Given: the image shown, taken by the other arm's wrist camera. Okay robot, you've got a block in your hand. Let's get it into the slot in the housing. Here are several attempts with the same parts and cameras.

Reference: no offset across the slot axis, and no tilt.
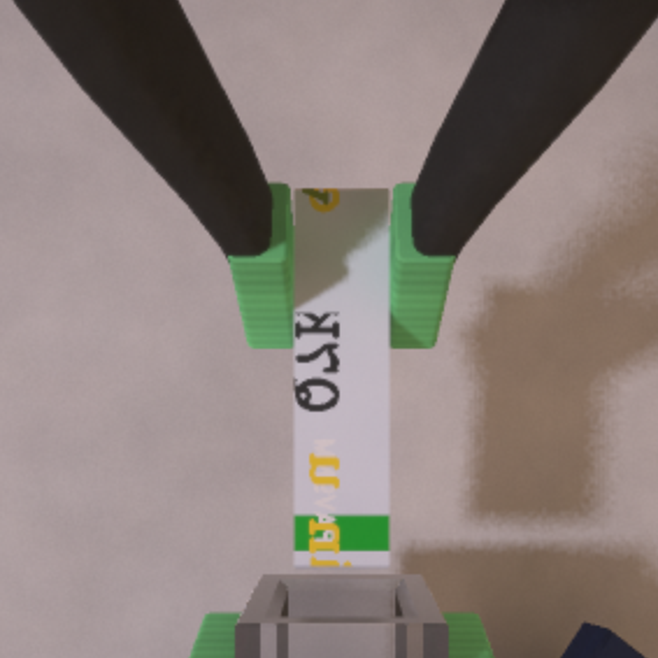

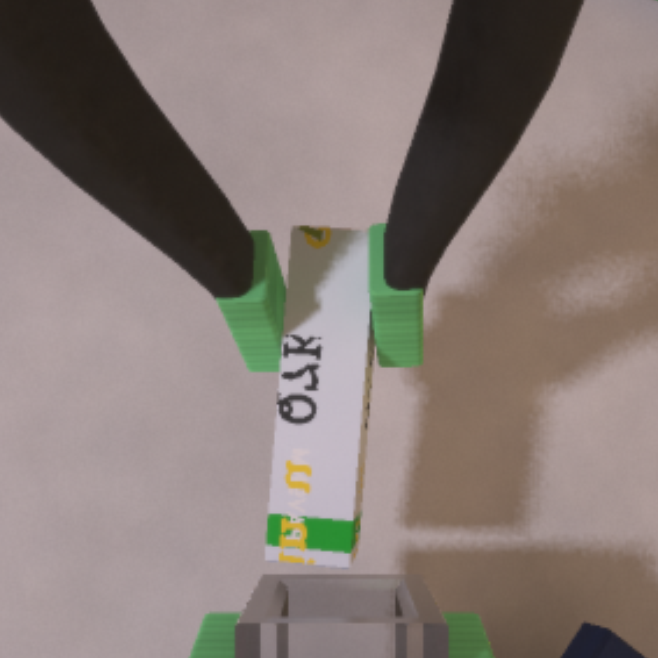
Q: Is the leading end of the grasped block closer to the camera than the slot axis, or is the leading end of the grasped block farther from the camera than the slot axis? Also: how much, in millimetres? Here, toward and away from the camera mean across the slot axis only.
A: 16 mm farther
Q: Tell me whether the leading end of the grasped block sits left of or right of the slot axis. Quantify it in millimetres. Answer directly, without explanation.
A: 6 mm left
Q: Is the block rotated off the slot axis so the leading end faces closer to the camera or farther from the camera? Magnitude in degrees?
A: 1 degree closer
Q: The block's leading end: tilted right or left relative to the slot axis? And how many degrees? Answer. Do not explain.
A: 5 degrees left
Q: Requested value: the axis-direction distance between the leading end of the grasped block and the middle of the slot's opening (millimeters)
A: 5

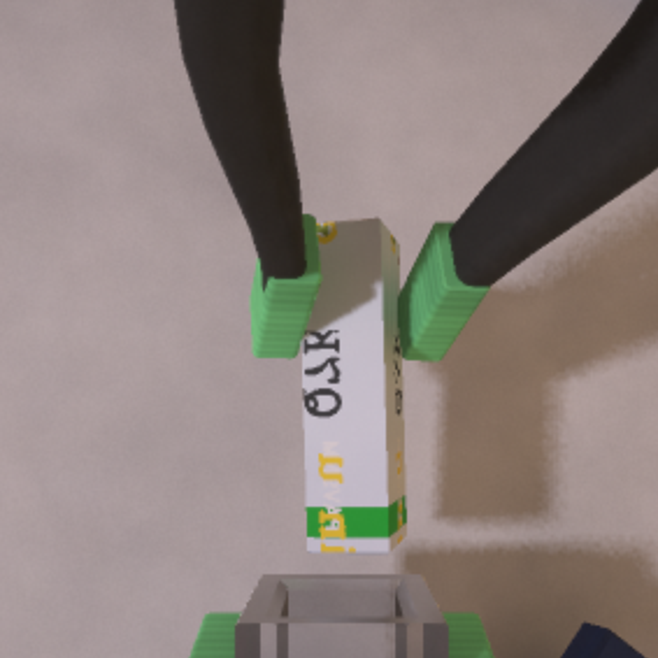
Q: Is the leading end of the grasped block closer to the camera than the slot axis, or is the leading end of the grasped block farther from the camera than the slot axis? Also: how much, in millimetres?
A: 20 mm farther
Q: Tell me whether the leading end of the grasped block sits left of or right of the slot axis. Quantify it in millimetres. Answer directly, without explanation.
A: 4 mm right
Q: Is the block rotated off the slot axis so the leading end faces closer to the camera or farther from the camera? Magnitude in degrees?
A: 0 degrees
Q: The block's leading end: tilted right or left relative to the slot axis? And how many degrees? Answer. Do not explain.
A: 2 degrees right
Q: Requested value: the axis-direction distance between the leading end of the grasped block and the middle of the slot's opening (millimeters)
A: 7

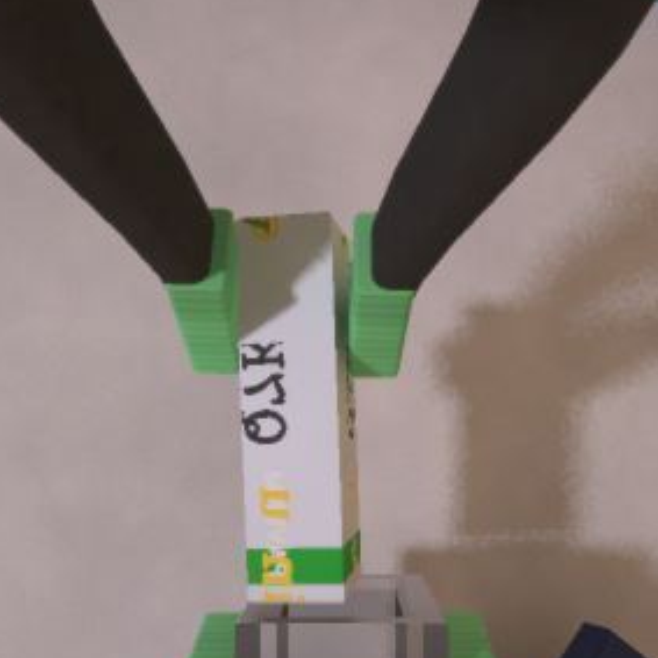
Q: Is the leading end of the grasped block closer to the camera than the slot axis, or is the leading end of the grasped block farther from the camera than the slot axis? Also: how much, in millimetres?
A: 3 mm closer
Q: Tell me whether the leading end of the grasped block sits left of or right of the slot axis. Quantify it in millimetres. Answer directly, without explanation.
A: 6 mm left
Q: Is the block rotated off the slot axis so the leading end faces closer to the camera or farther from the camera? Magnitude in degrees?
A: 0 degrees
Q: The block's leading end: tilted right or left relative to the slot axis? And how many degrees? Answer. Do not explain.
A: 2 degrees right
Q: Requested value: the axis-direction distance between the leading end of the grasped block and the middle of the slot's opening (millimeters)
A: 2

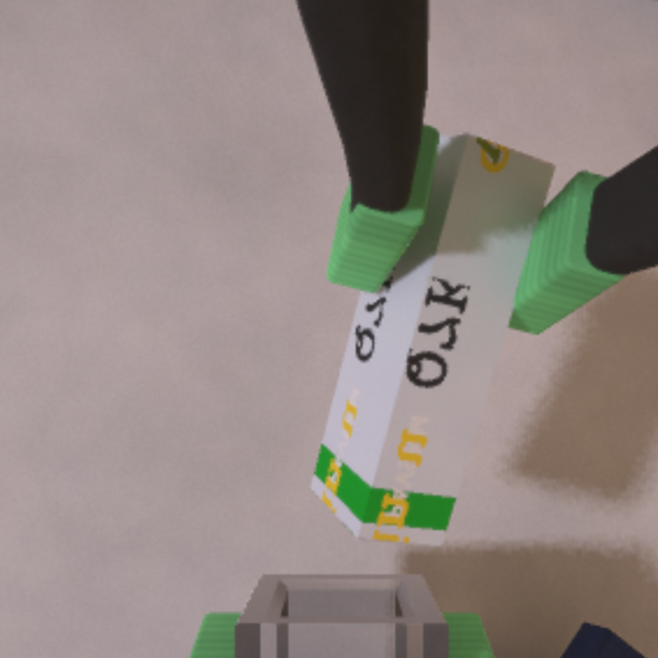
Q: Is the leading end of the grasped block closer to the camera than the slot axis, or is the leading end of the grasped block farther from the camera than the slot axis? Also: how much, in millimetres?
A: 4 mm closer
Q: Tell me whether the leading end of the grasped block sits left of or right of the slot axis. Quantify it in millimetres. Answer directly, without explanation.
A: 6 mm right
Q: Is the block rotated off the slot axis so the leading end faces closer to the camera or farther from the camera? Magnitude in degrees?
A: 12 degrees farther
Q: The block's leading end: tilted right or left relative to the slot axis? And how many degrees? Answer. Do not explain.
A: 15 degrees left
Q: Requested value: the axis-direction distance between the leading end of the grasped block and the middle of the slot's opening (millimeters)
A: 16
